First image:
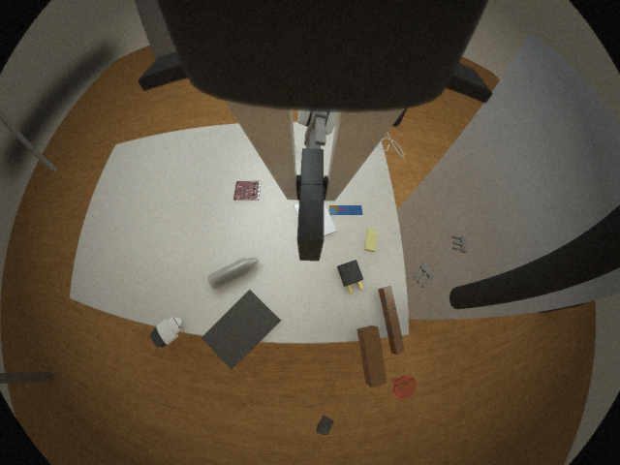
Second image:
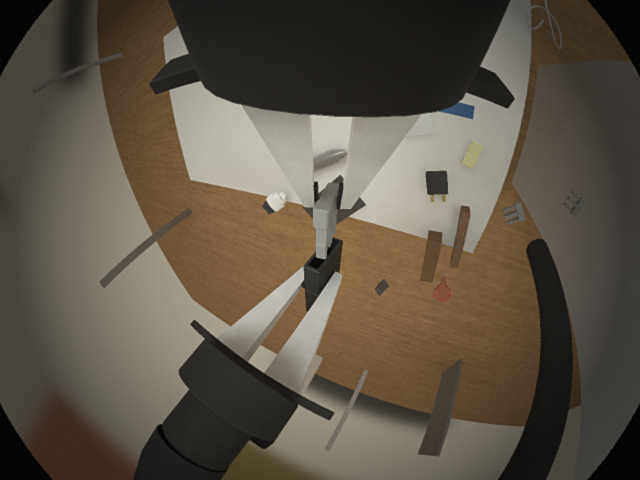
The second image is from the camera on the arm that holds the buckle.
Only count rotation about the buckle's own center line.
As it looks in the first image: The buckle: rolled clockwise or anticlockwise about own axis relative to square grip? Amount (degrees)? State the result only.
12.9° anticlockwise
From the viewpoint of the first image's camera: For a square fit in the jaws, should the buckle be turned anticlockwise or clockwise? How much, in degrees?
12.9° clockwise
